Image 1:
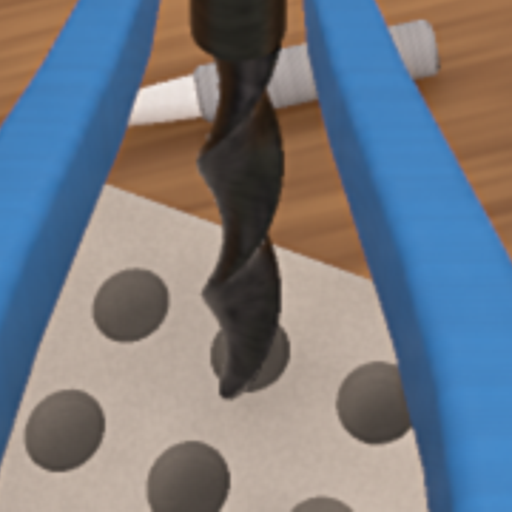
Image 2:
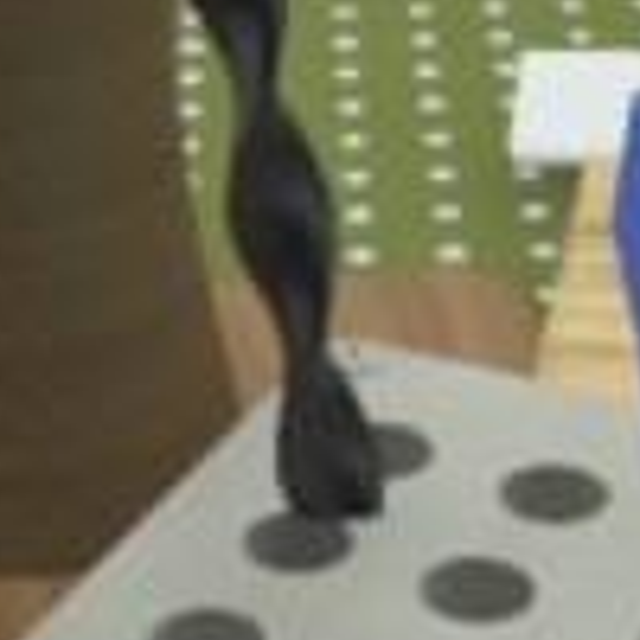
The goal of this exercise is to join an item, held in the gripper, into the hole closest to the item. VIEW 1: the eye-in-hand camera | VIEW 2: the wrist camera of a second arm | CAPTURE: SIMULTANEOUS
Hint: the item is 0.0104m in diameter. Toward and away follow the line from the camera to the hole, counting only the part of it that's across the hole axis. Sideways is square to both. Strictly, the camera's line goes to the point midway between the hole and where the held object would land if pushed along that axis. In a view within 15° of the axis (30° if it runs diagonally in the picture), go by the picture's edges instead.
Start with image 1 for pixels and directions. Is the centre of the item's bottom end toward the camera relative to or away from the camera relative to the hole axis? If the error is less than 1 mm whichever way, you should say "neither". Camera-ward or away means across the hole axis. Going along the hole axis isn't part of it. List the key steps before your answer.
Image 1: leading end at [242, 368], hole at [250, 352]
Image 2: leading end at [336, 511], hole at [297, 541]
Let g be the gap along the axis, d the offset away from image 1's camera, and s the offset to the right in image 1
s ≈ -1.8 mm
In image 1 it looks -1.6 mm out along the axis: 0.42 g + 0.91 d + 0.01 s = -1.6
In image 2 it looks 2.9 mm out along the axis: 0.84 g - 0.17 d + 0.52 s = 2.9
Solving: g = 3.9 mm, d = -3.5 mm
So: toward

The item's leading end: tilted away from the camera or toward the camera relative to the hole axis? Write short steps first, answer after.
Leading end at [242, 368]
50 mm back along its center line: [239, 124]
If it were straight, that would be at [171, 187]
The difference has a component of 37.6 px away from the camera
At about 7.69 px/mm, that's 37.6 / 7.69 = 4.9 mm
Its rear end leans asin(4.9 / 50) = 6° that way, so its leading end points toward the camera
So: toward

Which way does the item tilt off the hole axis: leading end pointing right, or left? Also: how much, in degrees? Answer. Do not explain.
11° left
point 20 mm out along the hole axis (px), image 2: [293, 366]
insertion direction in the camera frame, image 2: [0.06, 0.90, 0.44]
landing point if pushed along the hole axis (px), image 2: [336, 544]
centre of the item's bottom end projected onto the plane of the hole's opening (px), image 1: [246, 379]
